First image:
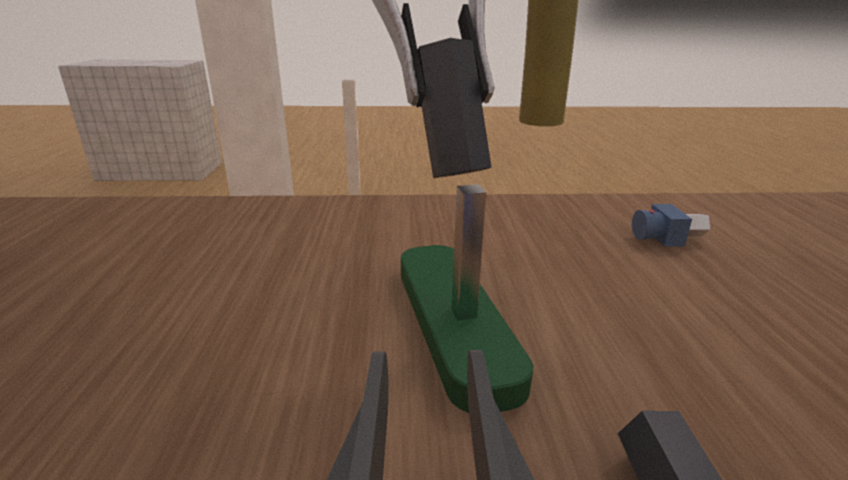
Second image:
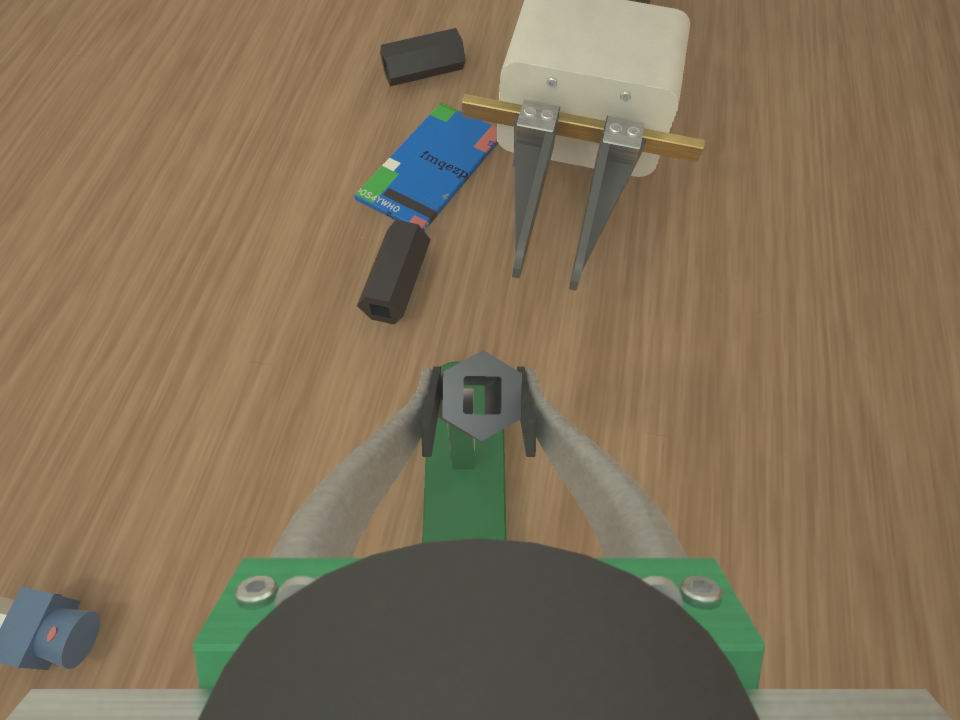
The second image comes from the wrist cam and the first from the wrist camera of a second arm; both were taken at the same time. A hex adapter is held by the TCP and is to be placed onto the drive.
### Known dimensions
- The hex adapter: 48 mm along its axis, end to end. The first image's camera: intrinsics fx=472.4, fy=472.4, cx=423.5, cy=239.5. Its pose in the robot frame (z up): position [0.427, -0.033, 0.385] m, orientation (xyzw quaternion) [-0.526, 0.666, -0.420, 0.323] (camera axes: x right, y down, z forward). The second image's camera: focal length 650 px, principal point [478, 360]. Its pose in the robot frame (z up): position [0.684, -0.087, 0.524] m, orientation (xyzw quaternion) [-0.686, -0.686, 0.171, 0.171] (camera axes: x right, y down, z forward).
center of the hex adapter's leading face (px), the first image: [461, 173]
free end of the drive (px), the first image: [471, 188]
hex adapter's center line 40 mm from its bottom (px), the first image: [445, 68]
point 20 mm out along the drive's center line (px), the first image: [474, 138]
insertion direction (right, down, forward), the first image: [-0.01, 0.90, 0.44]
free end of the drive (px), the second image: [459, 401]
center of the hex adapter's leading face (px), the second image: [469, 400]
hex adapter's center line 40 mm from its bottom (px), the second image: [479, 396]
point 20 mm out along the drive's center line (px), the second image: [458, 374]
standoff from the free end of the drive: 5.8 mm
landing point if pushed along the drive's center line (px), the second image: [469, 407]
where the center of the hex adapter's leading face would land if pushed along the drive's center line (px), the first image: [461, 187]
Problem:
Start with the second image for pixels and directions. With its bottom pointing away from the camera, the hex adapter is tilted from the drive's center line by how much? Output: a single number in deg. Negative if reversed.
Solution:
23.0
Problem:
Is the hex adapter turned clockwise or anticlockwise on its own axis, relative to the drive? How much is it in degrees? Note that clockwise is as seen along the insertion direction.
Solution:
0.0 deg
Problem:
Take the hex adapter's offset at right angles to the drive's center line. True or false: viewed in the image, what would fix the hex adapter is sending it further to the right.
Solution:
False
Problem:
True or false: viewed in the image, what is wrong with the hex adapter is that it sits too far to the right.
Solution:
True
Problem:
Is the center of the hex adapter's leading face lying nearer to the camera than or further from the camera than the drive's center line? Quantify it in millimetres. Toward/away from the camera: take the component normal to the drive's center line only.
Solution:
nearer, 2.5 mm
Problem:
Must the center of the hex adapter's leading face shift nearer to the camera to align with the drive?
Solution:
no
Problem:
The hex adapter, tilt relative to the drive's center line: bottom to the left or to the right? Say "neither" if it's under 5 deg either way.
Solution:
neither
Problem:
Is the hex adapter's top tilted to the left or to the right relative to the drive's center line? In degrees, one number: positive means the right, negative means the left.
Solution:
3.6
